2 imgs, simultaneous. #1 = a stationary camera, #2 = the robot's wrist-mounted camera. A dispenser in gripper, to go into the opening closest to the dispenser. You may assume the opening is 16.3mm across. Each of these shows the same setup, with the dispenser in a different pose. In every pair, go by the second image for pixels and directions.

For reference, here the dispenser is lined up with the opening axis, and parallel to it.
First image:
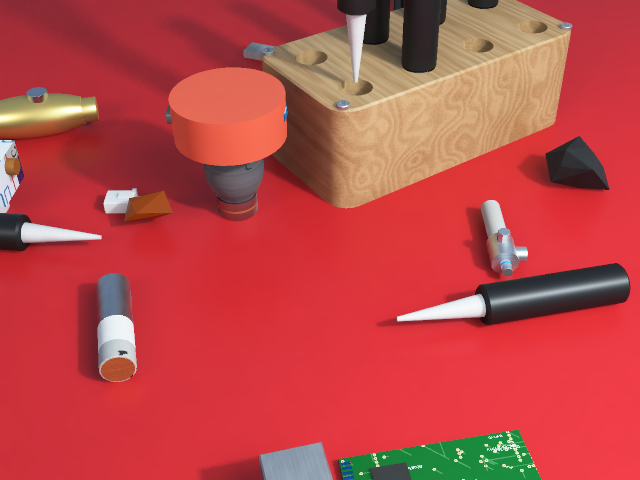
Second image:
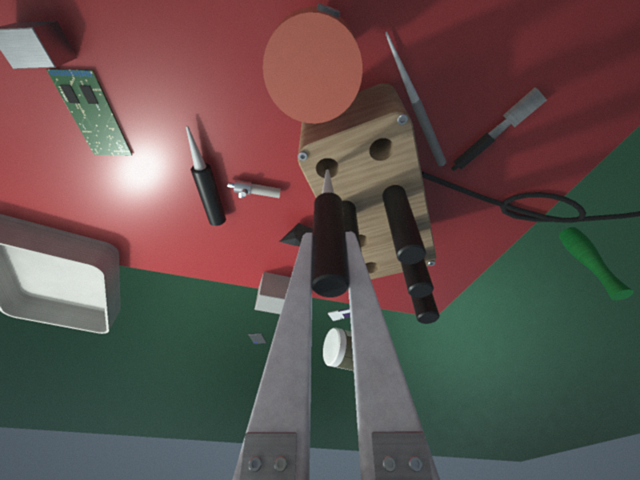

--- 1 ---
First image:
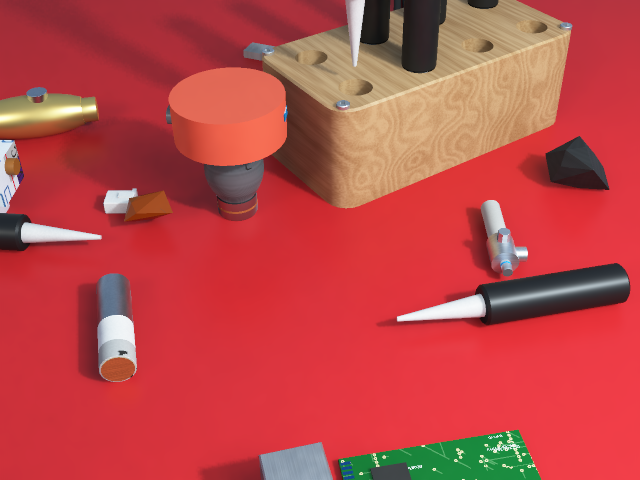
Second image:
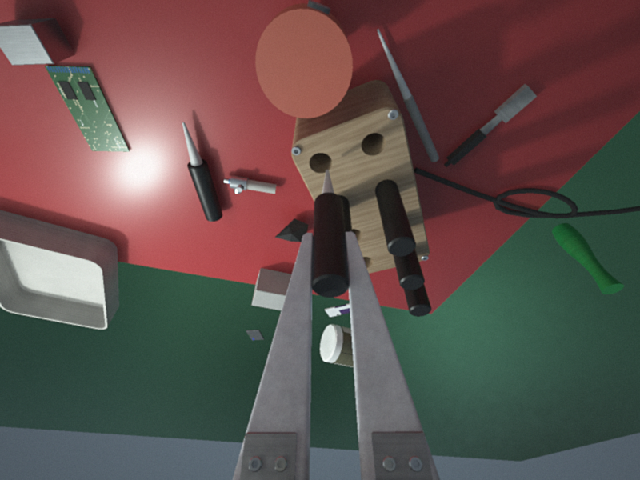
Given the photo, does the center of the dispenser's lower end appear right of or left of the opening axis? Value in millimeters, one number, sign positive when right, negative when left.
4.7
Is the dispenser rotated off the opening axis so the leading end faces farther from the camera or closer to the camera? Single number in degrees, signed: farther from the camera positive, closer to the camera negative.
0
